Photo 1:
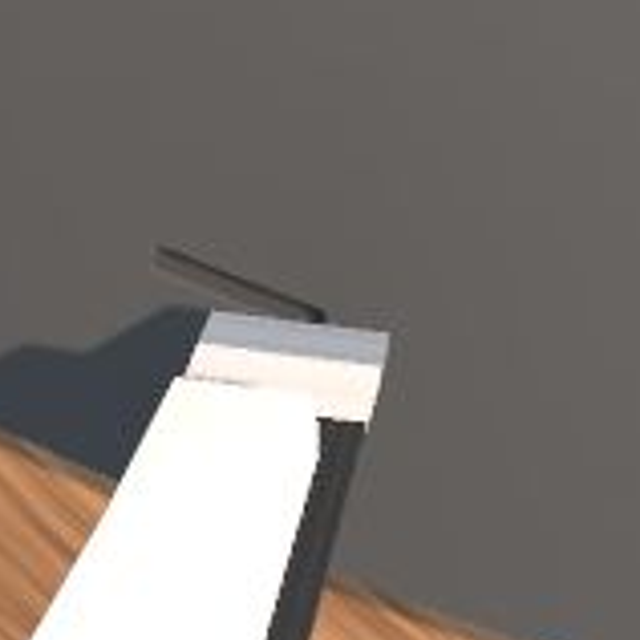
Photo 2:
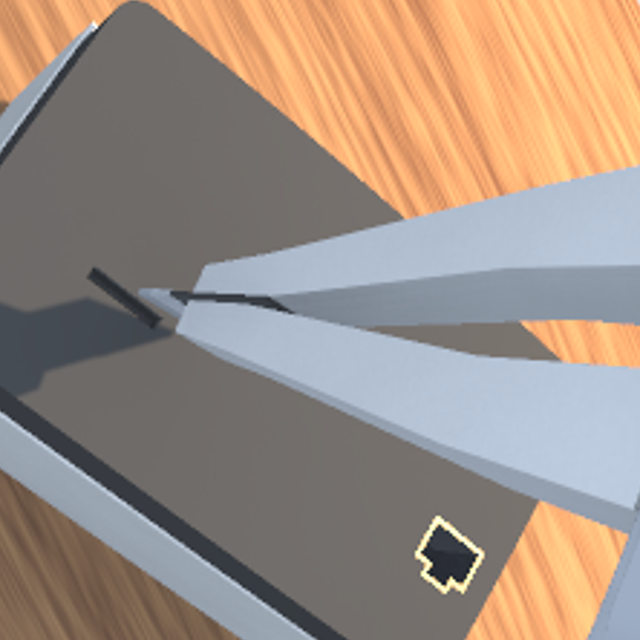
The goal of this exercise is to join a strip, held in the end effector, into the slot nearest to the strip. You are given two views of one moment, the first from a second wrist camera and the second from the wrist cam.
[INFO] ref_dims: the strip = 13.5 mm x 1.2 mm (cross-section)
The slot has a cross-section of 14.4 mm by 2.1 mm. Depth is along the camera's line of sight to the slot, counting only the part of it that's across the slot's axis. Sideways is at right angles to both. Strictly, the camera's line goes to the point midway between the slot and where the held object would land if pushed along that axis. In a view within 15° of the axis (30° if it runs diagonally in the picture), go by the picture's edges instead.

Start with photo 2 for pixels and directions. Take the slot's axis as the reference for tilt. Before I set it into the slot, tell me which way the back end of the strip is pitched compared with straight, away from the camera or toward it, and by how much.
Away from the camera by 5°
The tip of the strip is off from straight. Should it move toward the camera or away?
away
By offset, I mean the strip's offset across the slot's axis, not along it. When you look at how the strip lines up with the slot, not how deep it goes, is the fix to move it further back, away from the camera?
No
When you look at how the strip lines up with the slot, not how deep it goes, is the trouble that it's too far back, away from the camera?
Yes
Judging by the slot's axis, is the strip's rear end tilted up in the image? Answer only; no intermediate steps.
No
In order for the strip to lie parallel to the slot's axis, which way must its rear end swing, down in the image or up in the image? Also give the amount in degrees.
10 degrees up
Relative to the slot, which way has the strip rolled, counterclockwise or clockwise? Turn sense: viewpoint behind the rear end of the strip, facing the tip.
Counterclockwise
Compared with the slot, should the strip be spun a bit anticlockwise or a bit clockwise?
clockwise
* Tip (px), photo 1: [300, 328]
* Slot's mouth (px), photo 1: [235, 291]
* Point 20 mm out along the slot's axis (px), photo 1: [118, 432]
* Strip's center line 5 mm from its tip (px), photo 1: [285, 369]
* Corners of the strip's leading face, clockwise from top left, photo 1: [211, 310], [389, 333], [389, 345], [212, 323]
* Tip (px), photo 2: [170, 310]
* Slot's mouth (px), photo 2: [124, 298]
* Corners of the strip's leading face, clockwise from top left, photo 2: [140, 288], [202, 325], [199, 331], [137, 294]
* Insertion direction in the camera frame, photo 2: [-0.26, 0.10, 0.96]
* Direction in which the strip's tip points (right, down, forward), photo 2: [-0.38, -0.04, 0.93]
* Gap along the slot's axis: 4.0 mm
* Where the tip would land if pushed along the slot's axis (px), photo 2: [161, 312]
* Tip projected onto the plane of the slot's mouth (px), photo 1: [320, 301]
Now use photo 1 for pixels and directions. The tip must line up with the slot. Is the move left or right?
Left
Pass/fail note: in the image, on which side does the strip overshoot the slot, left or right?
Right
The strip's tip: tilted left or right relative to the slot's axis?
Left
